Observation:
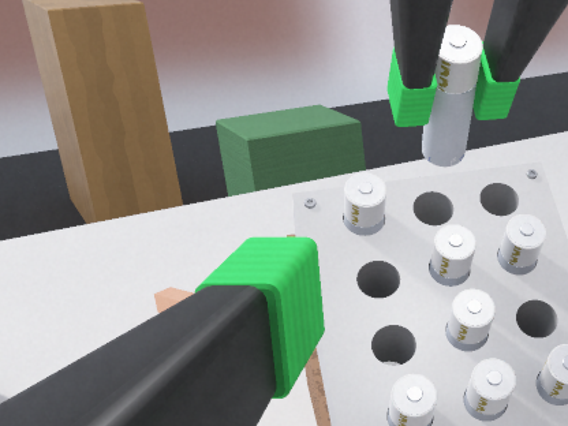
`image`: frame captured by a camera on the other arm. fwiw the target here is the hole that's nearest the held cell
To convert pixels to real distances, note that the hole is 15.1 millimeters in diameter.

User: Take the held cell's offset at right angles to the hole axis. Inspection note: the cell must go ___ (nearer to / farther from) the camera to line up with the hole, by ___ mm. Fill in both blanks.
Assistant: Farther from, 3.9 mm
